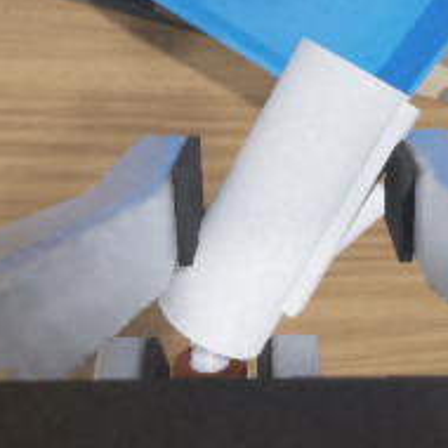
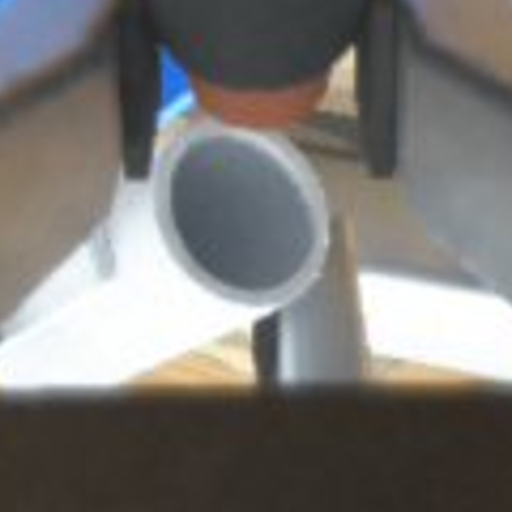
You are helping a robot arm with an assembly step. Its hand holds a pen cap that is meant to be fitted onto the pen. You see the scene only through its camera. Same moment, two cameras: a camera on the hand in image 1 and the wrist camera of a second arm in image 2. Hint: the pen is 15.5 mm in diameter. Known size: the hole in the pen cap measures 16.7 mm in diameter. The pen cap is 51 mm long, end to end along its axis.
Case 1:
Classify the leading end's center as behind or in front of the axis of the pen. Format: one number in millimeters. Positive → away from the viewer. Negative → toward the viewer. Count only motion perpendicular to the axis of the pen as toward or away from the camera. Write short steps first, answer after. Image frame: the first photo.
The first photo: leading end at [209, 323], pen at [207, 329]
The second photo: leading end at [244, 208], pen at [258, 106]
Let g be the gap along the axis, d the offset away from the first photo's camera, and s the offset to the right in the first photo
s ≈ 0.4 mm
In the first photo it looks 0.9 mm out along the axis: 0.87 g + 0.5 d = 0.9
In the second photo it looks 10.1 mm out along the axis: 0.52 g - 0.85 d - 0.12 s = 10.1
Solving: g = 5.8 mm, d = -8.4 mm
Answer: -8.4
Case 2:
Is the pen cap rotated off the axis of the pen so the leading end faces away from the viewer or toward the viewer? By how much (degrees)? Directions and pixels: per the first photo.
Toward, 3°
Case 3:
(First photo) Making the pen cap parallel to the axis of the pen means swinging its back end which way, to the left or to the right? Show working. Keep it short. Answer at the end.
Leading end at [209, 323]
50 mm back along its center line: [352, 74]
If it were straight, that would be at [191, 39]
The difference has a component of 161.4 px to the right
At about 6.21 px/mm, that's 161.4 / 6.21 = 26.0 mm
Its back end leans asin(26.0 / 50) = 31° that way, so its leading end points to the left
Answer: Left
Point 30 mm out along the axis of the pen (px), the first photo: [198, 179]
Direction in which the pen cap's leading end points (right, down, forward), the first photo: [-0.49, 0.86, 0.17]
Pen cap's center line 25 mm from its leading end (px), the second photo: [136, 272]
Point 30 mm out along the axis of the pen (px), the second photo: [260, 238]
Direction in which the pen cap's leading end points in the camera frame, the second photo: [0.49, -0.41, -0.77]
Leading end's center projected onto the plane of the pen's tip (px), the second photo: [243, 180]
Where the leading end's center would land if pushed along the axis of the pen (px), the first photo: [211, 352]
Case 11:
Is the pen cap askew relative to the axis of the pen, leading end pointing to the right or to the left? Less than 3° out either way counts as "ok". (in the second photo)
Right
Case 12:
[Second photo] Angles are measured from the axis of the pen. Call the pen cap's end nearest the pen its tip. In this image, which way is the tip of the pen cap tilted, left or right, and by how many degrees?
Right, 31 degrees
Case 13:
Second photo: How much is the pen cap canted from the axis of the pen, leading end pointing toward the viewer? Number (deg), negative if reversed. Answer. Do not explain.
8
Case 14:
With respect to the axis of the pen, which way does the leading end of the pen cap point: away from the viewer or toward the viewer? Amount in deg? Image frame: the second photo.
Toward, 8°
